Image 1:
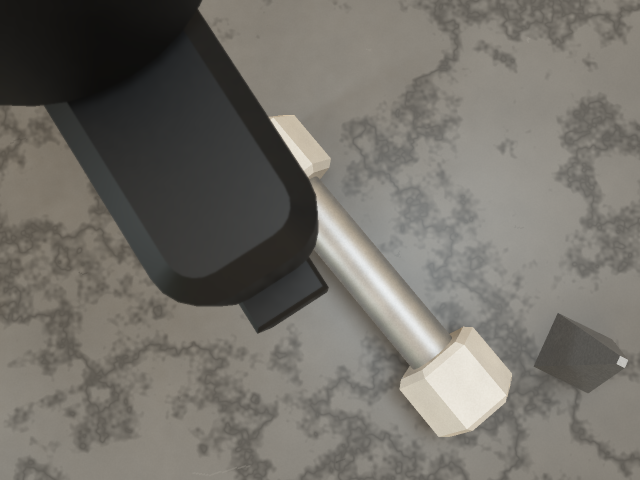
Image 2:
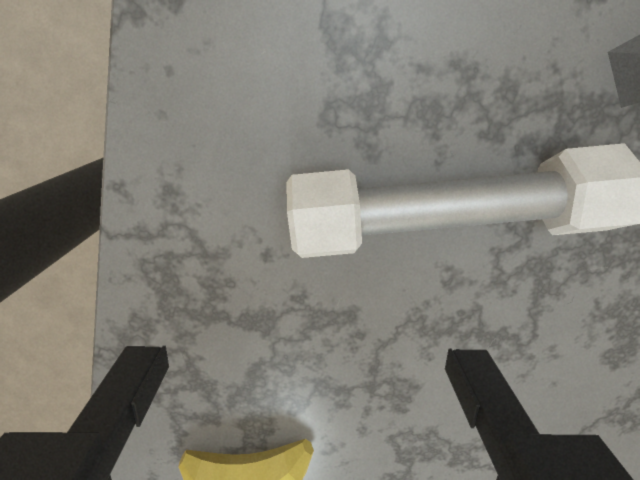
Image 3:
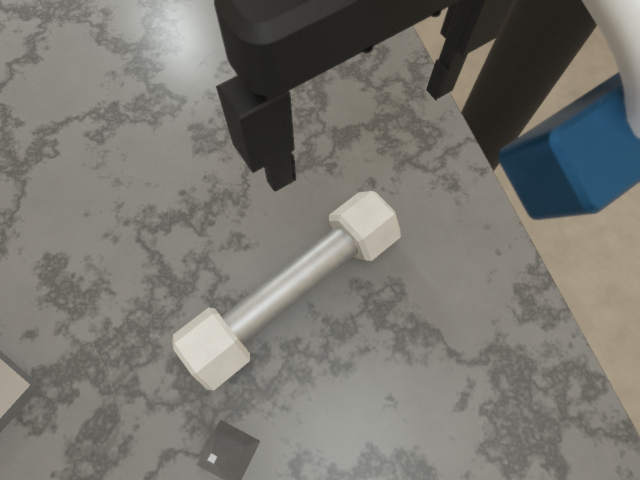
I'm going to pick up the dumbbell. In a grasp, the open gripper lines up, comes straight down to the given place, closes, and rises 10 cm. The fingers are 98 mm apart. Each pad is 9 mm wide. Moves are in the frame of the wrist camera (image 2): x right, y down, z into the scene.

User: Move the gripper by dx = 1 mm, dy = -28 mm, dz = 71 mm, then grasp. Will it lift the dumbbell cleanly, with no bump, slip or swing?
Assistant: No
